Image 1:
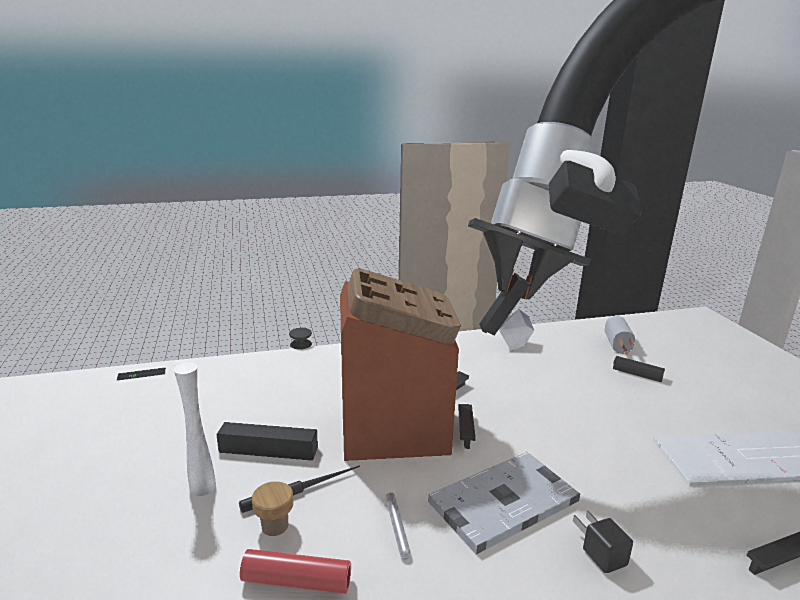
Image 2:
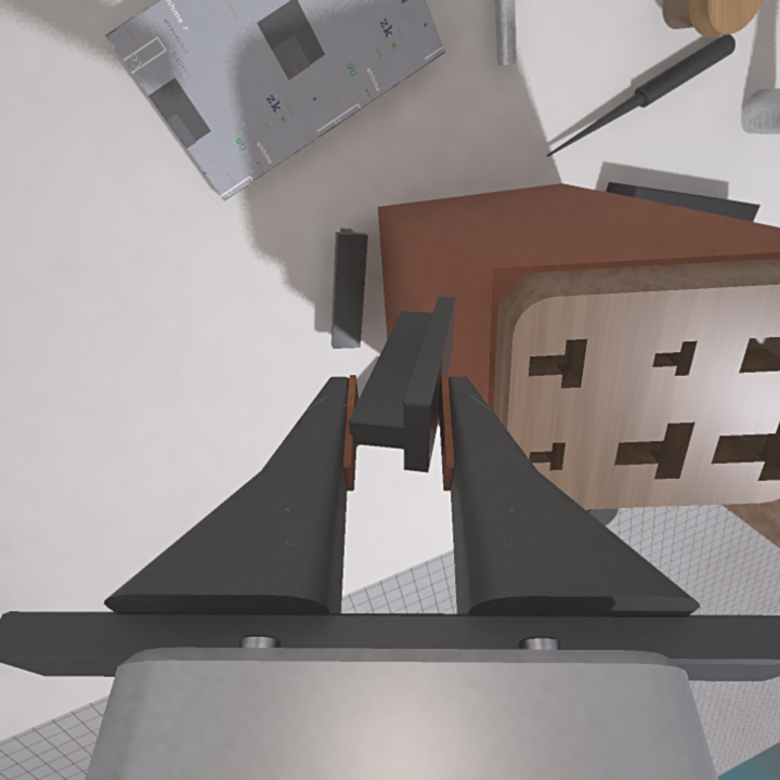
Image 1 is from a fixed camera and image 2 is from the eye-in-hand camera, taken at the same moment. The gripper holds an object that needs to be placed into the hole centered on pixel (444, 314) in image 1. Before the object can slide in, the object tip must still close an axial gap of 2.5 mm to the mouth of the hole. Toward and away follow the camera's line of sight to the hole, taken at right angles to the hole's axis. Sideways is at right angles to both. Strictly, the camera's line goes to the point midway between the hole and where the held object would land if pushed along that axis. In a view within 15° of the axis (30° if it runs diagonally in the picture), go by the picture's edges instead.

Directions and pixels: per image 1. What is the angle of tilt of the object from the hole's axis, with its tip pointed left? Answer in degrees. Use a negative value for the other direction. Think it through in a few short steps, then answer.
Tip at x=487, y=331
50 mm back along its center line: x=519, y=284
If it were straight, that would be at x=510, y=280
The difference has a component of 10.0 px right
At about 1.2 px/mm, that's 10.0 / 1.2 = 8.3 mm
Its rear end leans asin(8.3 / 50) = 10° that way, so its tip points left
Answer: 10
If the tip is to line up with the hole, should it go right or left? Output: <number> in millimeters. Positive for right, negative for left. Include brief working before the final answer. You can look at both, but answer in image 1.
Tip at x=487, y=331, hole at x=444, y=314
Gap along the axis ≈ 2.5 mm
Pushed straight in, it lands at x=485, y=333
Its miss has a component of 45.3 px right
Scale that way ≈ 1.15 px/mm
Offset = 45.3 / 1.15 = 39.4 mm
Answer: -39.4
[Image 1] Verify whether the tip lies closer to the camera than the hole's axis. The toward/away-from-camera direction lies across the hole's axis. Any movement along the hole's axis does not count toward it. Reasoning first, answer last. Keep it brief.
Image 1: tip at x=487, y=331, hole at x=444, y=314
Image 2: tip at x=427, y=320, hole at x=556, y=365
Let g be the gap along the axis, d the offset away from image 1's camera, and s the offset to the right in image 1
s ≈ 39.5 mm
In image 1 it looks 1.1 mm out along the axis: 0.94 g + 0.34 d - 0.01 s = 1.1
In image 2 it looks -22.6 mm across the axis (right is positive): -0.79 d - 0.61 s = -22.6
Solving: g = 2.3 mm, d = -1.9 mm
Answer: Yes
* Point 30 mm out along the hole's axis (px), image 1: x=457, y=284
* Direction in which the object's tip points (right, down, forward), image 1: [-0.50, 0.80, 0.32]
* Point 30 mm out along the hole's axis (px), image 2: x=590, y=424
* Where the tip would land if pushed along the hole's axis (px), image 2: x=427, y=317
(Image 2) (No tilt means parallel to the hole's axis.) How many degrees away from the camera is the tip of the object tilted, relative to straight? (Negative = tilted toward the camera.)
5°
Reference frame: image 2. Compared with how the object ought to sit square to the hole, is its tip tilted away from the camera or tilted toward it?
Away from the camera
